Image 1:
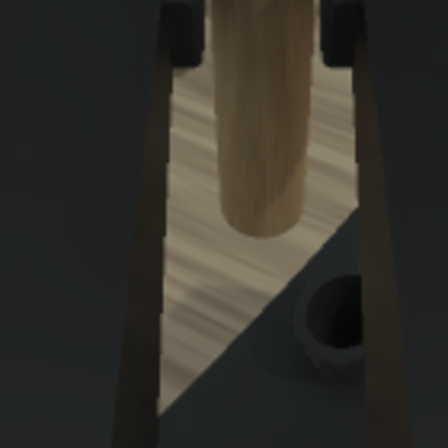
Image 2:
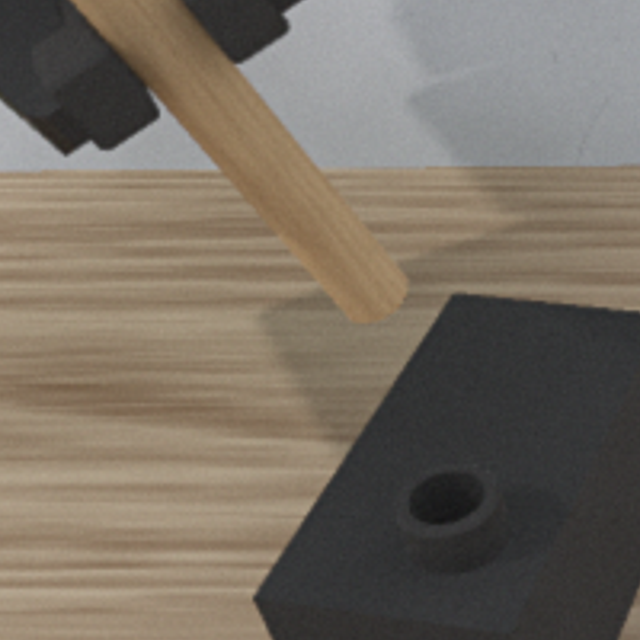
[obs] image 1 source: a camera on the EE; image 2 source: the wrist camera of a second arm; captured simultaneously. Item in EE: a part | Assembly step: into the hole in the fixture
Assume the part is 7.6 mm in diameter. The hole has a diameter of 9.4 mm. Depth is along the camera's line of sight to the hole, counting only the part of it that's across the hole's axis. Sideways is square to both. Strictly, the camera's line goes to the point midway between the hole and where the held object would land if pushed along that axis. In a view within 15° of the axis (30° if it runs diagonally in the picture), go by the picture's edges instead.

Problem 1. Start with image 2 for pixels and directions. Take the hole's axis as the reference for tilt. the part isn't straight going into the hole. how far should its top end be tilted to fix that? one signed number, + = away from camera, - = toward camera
+1.8°
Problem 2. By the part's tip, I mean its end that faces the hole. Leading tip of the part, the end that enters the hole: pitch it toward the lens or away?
Toward the lens
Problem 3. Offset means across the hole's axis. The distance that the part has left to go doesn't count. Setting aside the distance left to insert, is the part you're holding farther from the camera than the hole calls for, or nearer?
Farther
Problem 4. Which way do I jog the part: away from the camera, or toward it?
toward
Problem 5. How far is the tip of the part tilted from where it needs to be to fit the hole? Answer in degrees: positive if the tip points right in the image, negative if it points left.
+18.5°
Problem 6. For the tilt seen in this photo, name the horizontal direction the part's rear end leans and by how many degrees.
Left, 18.5°
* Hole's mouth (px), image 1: [346, 311]
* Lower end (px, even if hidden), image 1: [262, 206]
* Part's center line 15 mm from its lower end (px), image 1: [262, 115]
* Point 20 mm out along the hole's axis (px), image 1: [291, 229]
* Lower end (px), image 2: [380, 300]
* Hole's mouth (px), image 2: [446, 497]
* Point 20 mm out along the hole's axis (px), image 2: [406, 372]
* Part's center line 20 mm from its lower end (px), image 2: [269, 167]
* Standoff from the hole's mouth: 28.7 mm
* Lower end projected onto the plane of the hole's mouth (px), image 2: [440, 486]
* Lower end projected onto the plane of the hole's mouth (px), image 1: [347, 328]
